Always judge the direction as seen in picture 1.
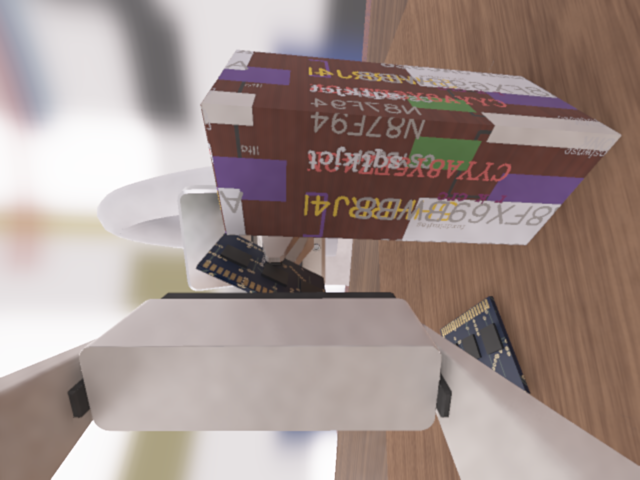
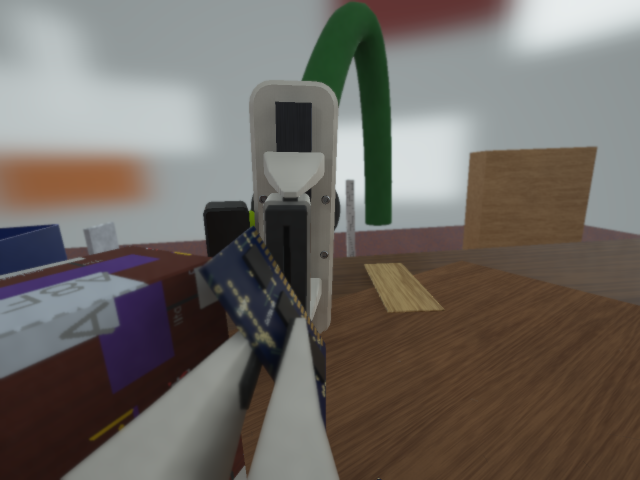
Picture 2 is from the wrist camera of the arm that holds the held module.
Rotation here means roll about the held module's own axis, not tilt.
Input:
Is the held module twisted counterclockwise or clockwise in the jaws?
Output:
Clockwise

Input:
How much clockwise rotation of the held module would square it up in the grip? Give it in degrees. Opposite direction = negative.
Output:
-29
